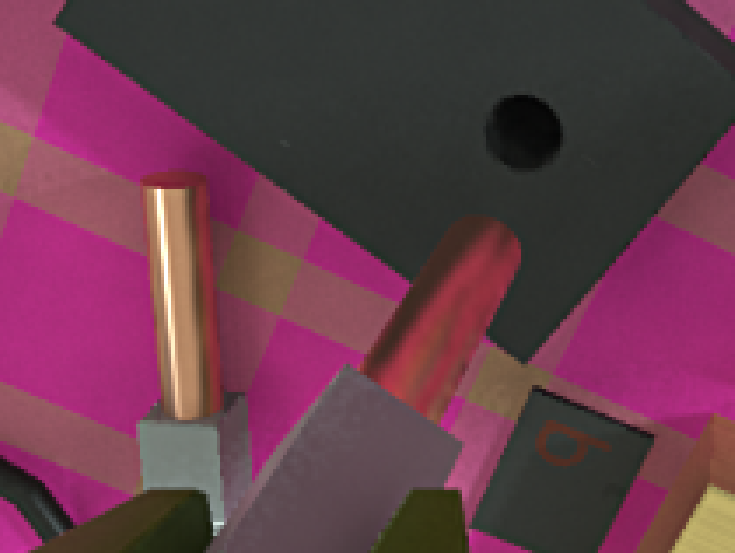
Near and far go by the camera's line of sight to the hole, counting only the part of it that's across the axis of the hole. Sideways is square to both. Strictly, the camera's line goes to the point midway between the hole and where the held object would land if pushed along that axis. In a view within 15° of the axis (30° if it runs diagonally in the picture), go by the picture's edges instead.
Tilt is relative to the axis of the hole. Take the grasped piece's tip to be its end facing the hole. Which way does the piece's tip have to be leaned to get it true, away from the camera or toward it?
Away

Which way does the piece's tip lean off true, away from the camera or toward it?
Toward

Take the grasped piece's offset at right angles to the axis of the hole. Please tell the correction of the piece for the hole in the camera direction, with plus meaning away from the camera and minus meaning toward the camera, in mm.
-6.7 mm

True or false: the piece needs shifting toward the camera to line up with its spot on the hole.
True

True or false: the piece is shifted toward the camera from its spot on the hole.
False
